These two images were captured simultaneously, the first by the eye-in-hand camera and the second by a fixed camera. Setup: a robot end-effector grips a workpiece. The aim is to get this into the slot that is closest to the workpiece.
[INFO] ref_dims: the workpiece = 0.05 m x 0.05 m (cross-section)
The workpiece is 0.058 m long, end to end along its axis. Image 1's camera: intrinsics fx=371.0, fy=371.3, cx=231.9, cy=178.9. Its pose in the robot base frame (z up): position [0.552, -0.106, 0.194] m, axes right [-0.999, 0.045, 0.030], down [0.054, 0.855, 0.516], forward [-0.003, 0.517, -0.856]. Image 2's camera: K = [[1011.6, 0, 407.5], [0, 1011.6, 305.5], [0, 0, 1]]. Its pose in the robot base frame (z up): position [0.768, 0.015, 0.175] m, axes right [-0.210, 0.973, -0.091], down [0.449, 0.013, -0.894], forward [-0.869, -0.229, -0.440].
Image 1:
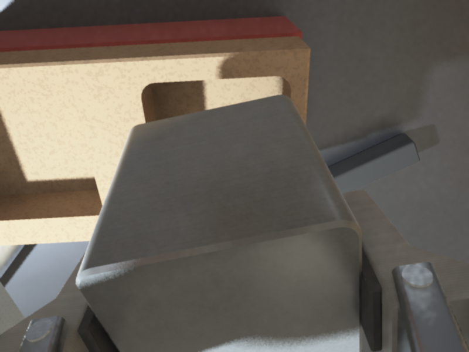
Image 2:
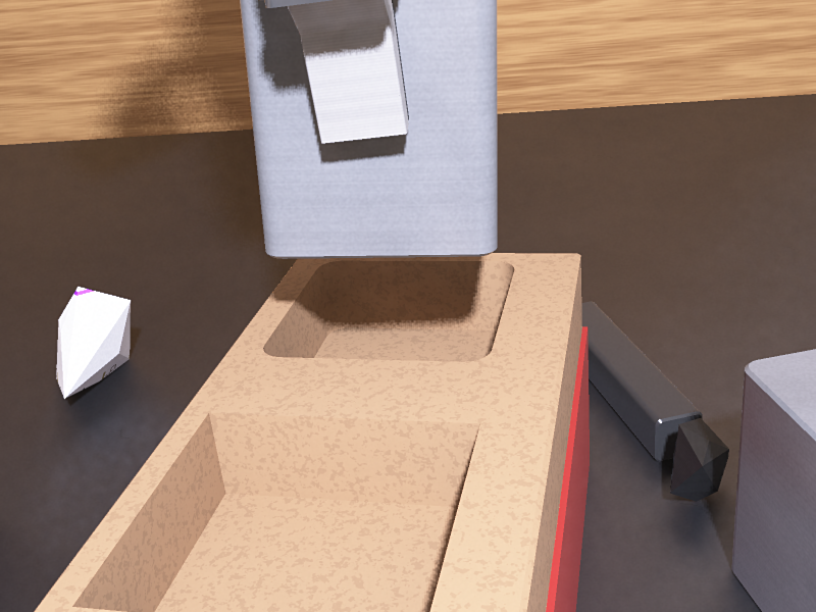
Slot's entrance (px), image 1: [219, 148]
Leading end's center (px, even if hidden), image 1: [224, 177]
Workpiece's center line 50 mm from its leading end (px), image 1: [236, 303]
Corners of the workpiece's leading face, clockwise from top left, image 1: [128, 128], [289, 93], [303, 218], [174, 244]
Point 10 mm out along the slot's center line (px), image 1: [219, 160]
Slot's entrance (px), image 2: [395, 305]
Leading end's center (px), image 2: [388, 218]
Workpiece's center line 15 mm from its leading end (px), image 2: [385, 156]
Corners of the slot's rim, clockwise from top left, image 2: [322, 260], [516, 261], [488, 362], [256, 356]
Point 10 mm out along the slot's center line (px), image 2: [391, 268]
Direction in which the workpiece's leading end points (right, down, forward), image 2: [0.04, 0.91, 0.42]
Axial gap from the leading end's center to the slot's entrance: 22.0 mm
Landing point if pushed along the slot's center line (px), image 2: [397, 302]
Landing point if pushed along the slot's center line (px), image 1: [224, 148]
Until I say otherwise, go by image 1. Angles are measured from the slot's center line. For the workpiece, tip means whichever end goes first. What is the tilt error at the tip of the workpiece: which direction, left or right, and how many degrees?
Left, 2°
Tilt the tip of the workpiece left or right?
Right
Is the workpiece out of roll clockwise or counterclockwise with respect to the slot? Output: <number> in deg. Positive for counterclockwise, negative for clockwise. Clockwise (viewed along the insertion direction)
9
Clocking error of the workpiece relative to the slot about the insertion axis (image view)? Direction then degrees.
CCW 9 deg
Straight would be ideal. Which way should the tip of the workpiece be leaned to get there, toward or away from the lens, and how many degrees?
Away from the lens, 3°
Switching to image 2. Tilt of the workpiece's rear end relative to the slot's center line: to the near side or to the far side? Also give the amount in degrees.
Far side, 1°
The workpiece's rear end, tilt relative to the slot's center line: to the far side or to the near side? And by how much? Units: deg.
Far side, 1°
